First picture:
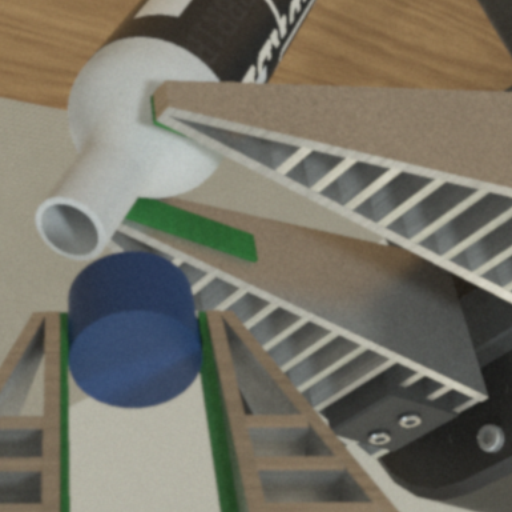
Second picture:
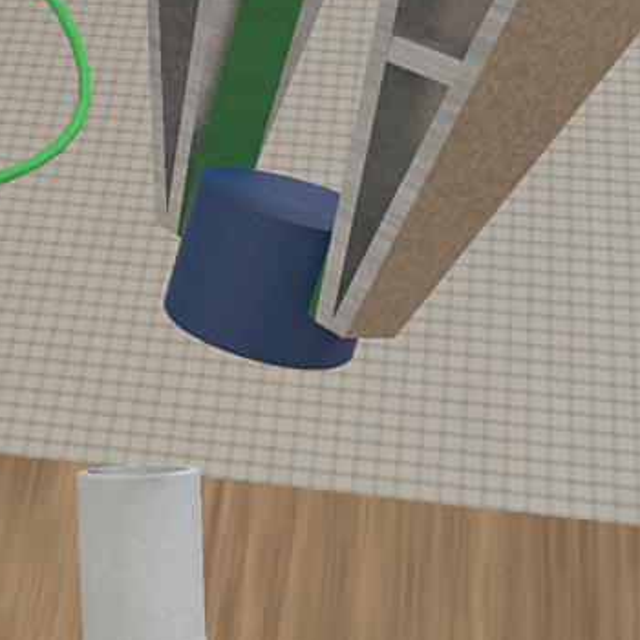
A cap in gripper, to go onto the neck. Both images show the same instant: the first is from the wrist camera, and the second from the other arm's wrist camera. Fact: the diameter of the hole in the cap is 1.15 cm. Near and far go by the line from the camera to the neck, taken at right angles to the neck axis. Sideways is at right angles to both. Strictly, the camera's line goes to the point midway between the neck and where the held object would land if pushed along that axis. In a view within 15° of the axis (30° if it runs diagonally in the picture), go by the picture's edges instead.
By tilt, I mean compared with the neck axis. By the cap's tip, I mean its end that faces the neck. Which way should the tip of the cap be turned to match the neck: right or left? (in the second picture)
Right

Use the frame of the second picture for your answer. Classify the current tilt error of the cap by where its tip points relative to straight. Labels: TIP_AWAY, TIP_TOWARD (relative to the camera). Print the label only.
TIP_AWAY

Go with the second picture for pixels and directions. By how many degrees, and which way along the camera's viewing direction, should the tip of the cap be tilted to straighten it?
19° toward the camera

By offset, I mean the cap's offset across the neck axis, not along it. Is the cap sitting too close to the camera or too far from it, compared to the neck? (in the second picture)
Too close

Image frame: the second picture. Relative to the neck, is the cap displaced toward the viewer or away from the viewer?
Toward the viewer

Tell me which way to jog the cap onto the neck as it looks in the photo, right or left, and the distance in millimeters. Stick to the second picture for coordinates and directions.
Left, 10 millimeters

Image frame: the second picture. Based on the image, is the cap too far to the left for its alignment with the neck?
No

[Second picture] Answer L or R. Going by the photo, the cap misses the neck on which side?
R
